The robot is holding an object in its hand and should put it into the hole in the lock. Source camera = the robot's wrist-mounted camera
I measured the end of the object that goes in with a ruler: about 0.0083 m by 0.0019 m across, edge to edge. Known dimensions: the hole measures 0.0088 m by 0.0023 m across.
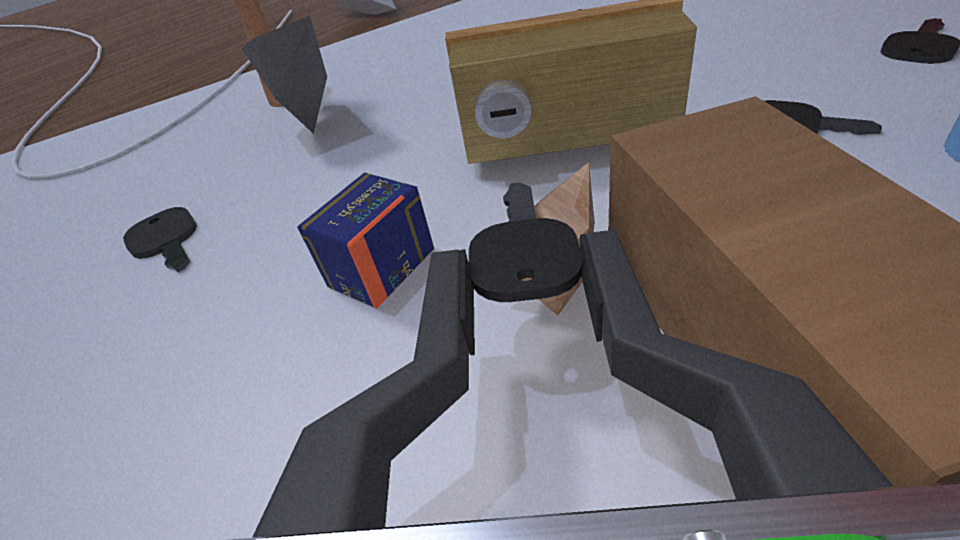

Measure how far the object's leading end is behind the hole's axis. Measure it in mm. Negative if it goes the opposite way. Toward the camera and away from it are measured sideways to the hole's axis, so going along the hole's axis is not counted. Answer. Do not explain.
-0.4
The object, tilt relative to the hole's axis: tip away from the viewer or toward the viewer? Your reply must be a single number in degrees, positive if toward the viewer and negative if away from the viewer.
-3
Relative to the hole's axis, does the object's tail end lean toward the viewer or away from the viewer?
toward
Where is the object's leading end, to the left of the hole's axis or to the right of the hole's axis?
right
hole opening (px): [503, 113]
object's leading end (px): [515, 185]
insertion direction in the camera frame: [-0.02, -0.69, 0.73]
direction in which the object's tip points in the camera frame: [-0.01, -0.65, 0.76]
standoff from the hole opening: 43.8 mm
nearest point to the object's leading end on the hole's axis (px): [511, 187]
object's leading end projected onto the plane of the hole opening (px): [506, 111]
